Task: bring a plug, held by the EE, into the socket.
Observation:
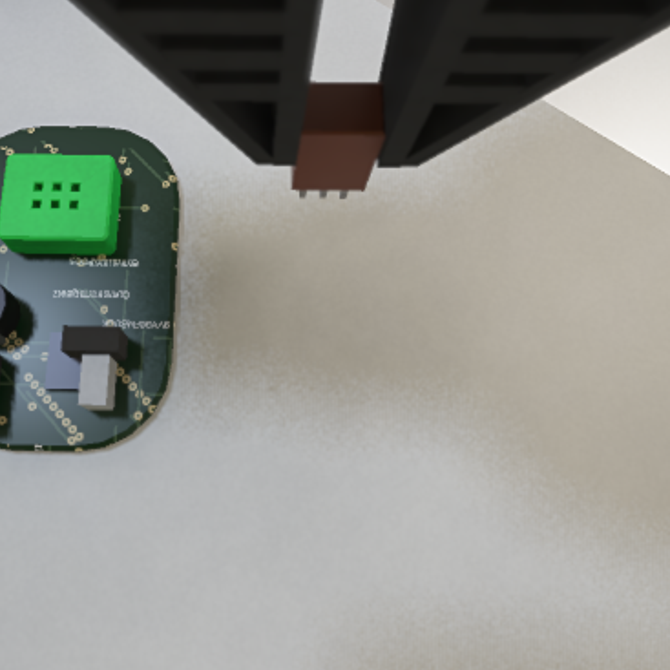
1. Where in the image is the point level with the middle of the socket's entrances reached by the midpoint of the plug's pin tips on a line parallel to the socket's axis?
(317, 204)

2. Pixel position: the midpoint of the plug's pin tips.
(322, 186)

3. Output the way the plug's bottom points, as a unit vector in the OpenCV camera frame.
[0.01, 0.35, 0.94]

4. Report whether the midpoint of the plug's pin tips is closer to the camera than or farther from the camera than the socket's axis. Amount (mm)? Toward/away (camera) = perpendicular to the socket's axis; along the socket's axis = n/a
Closer, 9.0 mm

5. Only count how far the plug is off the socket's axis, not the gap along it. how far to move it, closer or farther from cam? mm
farther, 9.0 mm

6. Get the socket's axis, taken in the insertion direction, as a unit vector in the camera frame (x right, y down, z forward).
[0.01, 0.35, 0.94]

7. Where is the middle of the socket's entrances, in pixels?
(55, 195)

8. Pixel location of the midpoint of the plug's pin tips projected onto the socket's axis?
(43, 176)

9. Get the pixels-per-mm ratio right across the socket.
7.4

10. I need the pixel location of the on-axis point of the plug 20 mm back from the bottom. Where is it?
(340, 113)

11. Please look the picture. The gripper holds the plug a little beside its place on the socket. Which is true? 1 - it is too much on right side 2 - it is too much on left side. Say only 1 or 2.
1

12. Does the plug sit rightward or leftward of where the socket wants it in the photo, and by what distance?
Rightward, 34.5 mm
